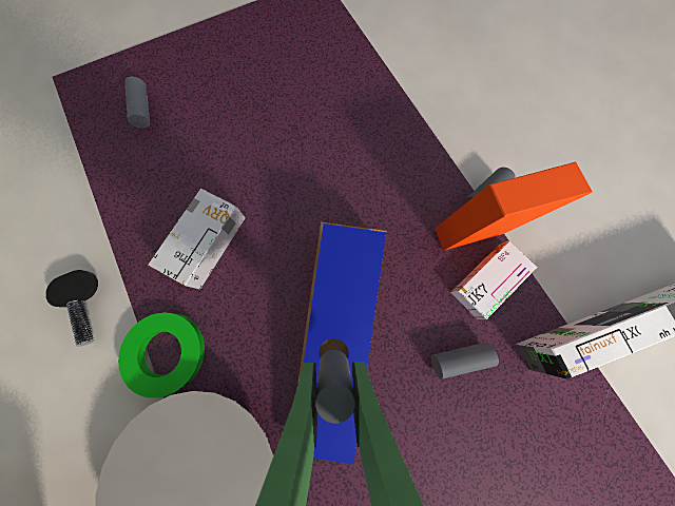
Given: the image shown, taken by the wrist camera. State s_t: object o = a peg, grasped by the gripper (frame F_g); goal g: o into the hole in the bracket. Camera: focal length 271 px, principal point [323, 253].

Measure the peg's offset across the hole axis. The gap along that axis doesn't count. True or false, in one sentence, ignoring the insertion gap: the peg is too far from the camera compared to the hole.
False, it is not too far from the camera.

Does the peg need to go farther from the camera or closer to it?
Farther from the camera, by 1.7 mm.
